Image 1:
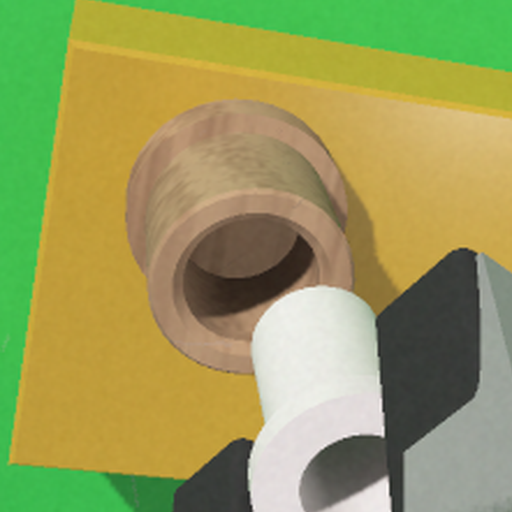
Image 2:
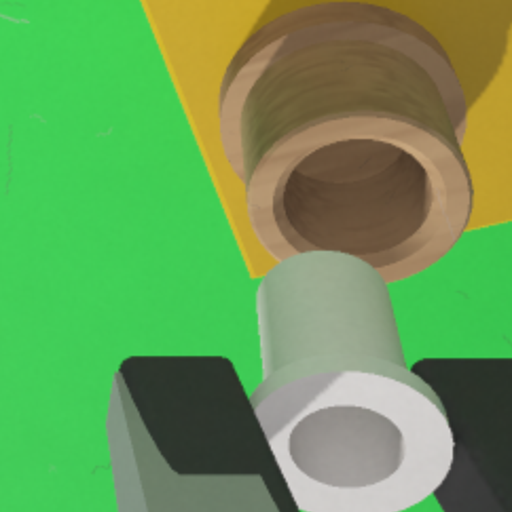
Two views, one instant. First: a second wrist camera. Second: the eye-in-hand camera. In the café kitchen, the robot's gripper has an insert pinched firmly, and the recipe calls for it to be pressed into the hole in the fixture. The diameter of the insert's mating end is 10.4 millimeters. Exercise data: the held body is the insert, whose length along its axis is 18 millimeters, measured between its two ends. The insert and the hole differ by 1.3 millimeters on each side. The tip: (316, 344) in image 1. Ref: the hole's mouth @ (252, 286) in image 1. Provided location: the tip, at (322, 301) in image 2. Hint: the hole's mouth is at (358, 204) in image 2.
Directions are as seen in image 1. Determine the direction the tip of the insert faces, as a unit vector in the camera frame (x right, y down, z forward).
[-0.13, -0.38, 0.92]
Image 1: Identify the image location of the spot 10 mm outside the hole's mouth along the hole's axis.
(265, 341)
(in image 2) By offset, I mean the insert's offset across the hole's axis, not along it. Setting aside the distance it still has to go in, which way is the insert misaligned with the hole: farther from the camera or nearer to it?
Nearer
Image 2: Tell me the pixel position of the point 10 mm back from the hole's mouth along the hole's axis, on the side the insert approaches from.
(372, 265)
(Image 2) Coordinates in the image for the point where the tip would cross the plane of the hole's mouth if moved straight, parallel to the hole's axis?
(304, 193)
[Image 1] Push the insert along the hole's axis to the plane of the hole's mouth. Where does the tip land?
(288, 250)
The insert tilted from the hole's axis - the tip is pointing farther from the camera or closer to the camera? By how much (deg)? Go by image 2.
0°
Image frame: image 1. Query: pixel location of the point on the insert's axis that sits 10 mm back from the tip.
(338, 417)
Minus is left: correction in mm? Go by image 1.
-4.0 mm
